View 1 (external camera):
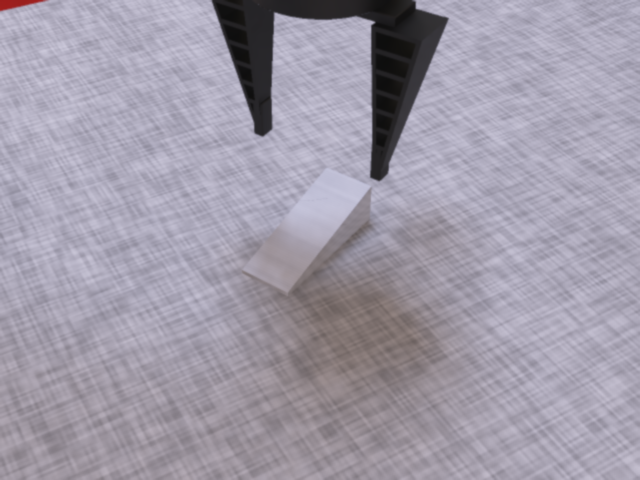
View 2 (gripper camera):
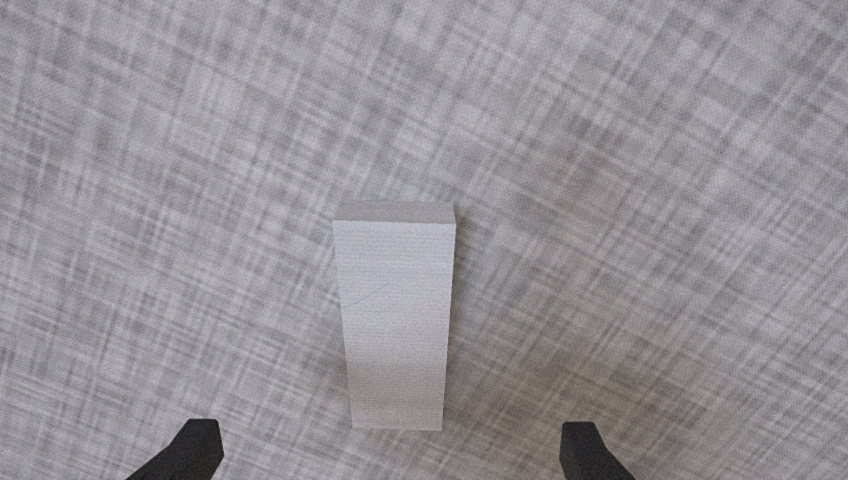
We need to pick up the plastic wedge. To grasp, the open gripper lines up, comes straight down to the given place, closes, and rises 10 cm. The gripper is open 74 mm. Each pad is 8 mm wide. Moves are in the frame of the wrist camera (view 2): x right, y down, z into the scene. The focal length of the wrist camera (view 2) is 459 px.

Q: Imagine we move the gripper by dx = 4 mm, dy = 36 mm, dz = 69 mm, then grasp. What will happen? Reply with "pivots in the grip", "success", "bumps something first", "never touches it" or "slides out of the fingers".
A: never touches it
